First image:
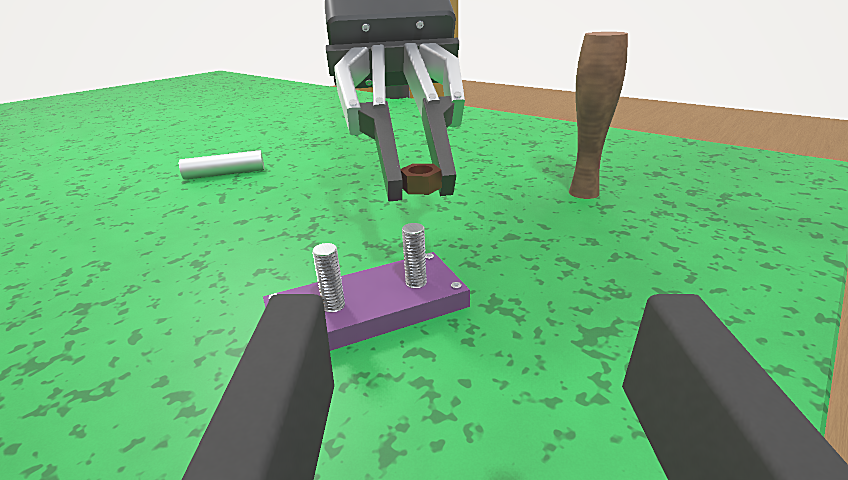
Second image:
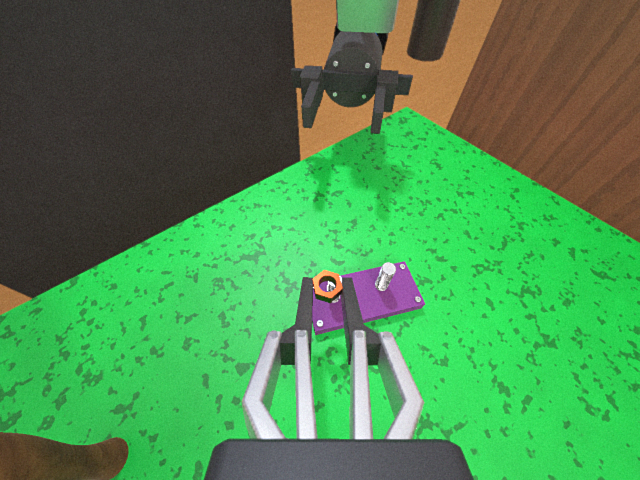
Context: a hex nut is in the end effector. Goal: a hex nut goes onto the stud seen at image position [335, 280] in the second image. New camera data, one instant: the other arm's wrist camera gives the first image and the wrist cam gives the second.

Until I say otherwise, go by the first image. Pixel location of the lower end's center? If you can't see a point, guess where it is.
(421, 187)
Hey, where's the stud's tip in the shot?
(413, 227)
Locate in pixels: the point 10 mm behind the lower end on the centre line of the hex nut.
(420, 169)
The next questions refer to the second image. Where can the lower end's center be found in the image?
(327, 289)
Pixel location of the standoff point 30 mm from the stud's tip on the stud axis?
(337, 262)
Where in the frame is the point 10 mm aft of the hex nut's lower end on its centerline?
(327, 283)
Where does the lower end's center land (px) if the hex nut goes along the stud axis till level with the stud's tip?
(326, 297)
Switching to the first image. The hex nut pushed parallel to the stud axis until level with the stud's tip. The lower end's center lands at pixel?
(422, 214)
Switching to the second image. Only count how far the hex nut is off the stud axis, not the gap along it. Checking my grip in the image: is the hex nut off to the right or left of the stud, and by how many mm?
Left, 5.7 mm
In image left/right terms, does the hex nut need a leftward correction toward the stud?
No
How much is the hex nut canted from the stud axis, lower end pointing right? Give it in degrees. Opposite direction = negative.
0
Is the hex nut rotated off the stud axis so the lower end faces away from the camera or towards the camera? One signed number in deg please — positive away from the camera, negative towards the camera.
0
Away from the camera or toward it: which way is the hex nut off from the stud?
toward
